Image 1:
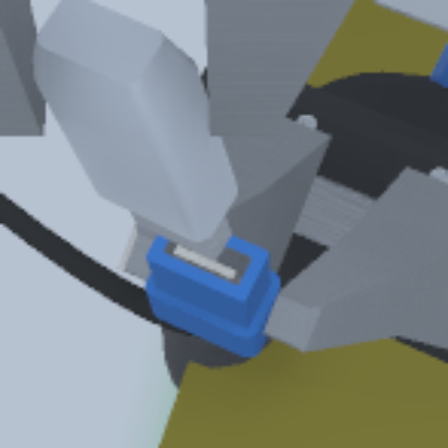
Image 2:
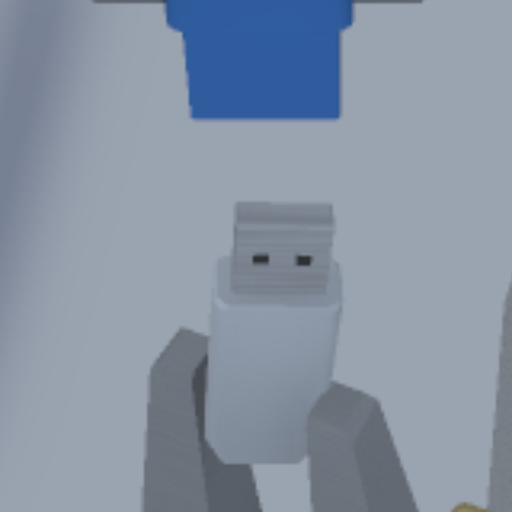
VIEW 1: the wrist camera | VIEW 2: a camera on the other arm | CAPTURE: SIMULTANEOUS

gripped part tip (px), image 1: (183, 229)
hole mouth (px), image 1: (207, 254)
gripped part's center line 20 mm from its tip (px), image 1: (153, 159)
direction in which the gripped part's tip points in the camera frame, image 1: [0.16, 0.45, 0.88]
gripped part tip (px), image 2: (285, 214)
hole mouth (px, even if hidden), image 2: (267, 94)
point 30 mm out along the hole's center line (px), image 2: (277, 281)
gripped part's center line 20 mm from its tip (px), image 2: (274, 321)
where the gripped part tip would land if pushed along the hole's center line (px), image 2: (278, 63)
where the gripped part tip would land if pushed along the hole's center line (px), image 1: (196, 288)
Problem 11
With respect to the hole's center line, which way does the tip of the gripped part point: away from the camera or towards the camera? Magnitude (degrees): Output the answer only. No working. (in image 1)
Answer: towards, 3°
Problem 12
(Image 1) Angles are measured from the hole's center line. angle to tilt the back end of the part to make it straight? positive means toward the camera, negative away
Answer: +3°
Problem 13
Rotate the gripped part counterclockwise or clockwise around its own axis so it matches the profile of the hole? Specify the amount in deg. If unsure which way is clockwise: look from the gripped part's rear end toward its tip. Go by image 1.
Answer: counterclockwise, 4°
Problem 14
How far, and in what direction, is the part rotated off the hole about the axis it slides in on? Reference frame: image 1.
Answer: 4 degrees clockwise
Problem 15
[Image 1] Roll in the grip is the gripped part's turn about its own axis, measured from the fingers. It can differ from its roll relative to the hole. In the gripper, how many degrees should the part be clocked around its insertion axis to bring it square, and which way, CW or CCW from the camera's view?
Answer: 30° CCW
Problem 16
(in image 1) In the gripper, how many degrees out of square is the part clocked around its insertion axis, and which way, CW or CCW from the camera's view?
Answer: 30° CW
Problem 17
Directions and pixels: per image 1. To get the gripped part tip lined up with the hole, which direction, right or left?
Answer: right
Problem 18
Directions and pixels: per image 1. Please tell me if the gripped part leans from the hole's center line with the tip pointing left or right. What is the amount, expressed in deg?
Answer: right, 5°
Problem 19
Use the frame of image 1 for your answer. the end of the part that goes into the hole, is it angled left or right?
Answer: right
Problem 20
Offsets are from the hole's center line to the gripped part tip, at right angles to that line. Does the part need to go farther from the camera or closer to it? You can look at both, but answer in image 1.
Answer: Farther from the camera, by 5 mm.
